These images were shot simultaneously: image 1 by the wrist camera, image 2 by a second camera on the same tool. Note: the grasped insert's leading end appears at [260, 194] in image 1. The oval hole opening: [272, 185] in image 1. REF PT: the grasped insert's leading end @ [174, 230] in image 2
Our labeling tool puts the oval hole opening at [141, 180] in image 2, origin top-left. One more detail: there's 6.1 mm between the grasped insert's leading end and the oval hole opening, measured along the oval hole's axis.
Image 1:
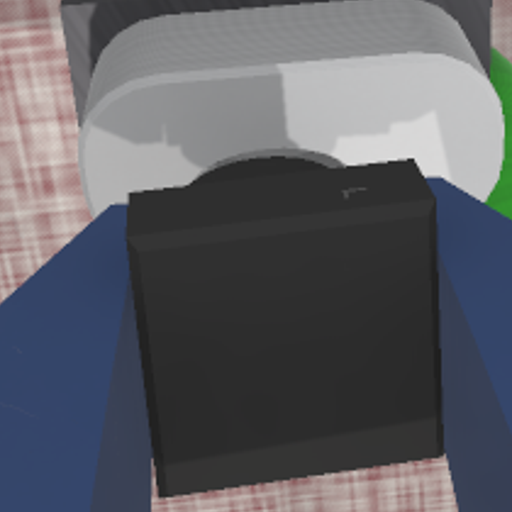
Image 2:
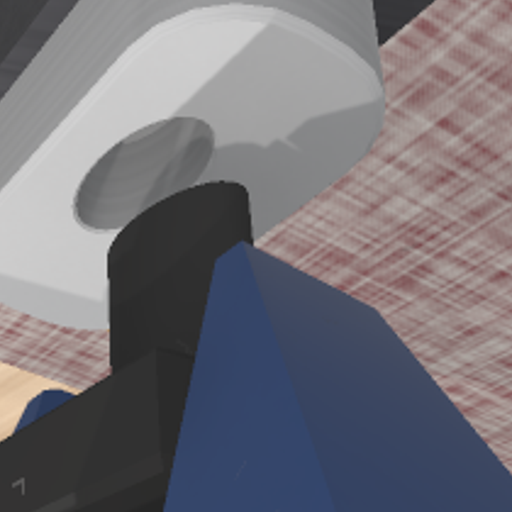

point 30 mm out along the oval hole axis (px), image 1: [289, 364]
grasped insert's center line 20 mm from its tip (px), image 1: [280, 290]
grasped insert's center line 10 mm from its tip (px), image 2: [179, 320]
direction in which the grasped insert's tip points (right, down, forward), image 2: [-0.01, -0.91, 0.41]
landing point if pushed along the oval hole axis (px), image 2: [175, 184]
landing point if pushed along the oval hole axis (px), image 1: [258, 165]
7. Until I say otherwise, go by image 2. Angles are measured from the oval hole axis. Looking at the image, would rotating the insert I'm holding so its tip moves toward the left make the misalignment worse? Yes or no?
Yes
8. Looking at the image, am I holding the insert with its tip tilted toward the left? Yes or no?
Yes
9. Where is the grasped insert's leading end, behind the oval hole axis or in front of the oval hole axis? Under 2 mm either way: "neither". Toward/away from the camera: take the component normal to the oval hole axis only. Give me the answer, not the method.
neither
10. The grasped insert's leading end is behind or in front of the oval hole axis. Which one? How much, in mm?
0.6 mm behind
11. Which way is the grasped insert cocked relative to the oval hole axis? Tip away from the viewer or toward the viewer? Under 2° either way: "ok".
toward
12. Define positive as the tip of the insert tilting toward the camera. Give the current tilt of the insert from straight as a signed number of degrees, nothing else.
7
